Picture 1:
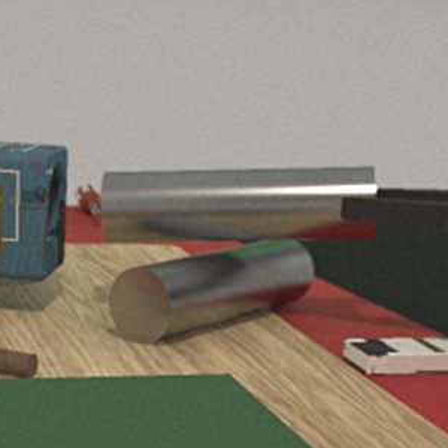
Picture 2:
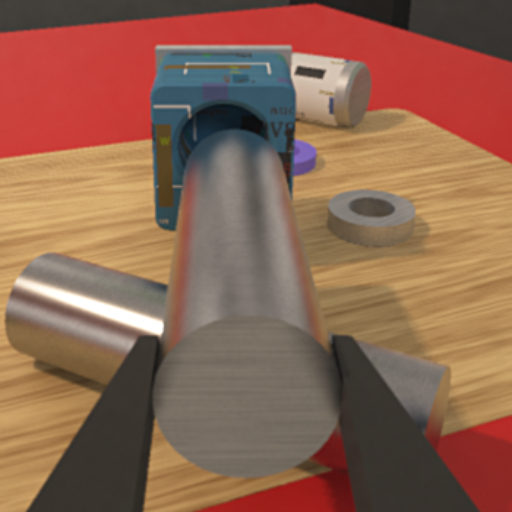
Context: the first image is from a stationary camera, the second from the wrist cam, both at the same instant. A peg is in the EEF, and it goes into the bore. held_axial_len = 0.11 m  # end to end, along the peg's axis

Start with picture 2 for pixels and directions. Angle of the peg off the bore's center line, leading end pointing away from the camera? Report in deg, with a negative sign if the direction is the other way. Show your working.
Leading end at [234, 177]
50 mm back along its center line: [238, 245]
If it were straight, that would be at [236, 262]
The difference has a component of 16.4 px toward the camera
At about 3.79 px/mm, that's 16.4 / 3.79 = 4.3 mm
Its back end leans asin(4.3 / 50) = 5° that way, so its leading end points away from the camera
=> 5

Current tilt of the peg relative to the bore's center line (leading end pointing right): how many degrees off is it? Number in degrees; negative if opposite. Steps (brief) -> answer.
Leading end at [234, 177]
50 mm back along its center line: [238, 245]
If it were straight, that would be at [236, 262]
The difference has a component of 2.1 px right
At about 4.31 px/mm, that's 2.1 / 4.31 = 0.5 mm
Its back end leans asin(0.5 / 50) = 1° that way, so its leading end points left
=> -1

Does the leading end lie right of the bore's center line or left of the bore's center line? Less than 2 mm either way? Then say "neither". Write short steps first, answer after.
Leading end at [234, 177], bore at [224, 150]
Gap along the axis ≈ 20.5 mm
Pushed straight in, it lands at [233, 152]
Its miss has a component of 9.2 px right
Scale that way ≈ 3.13 px/mm
Offset = 9.2 / 3.13 = 2.9 mm
=> right
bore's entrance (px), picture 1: [56, 203]
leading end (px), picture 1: [106, 207]
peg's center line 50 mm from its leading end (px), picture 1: [227, 205]
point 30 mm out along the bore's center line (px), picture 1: [128, 208]
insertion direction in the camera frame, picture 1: [-0.99, -0.08, 0.07]
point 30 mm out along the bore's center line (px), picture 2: [223, 188]
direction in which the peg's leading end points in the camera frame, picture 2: [-0.01, -0.32, 0.95]
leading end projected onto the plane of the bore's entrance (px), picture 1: [57, 204]

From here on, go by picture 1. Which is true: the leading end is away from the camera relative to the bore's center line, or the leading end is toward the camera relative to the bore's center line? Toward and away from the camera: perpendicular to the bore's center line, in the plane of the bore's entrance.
away

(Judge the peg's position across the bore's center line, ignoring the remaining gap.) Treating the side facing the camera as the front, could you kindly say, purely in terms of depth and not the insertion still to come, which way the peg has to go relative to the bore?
Toward the front
